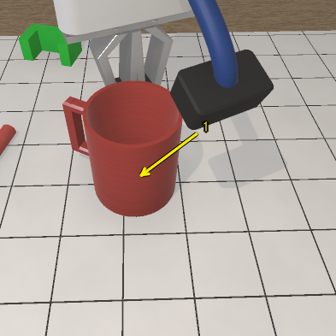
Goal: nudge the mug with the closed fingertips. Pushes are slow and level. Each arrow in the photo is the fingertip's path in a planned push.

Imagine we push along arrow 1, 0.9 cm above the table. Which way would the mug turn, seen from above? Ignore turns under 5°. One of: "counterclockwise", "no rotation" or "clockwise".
clockwise
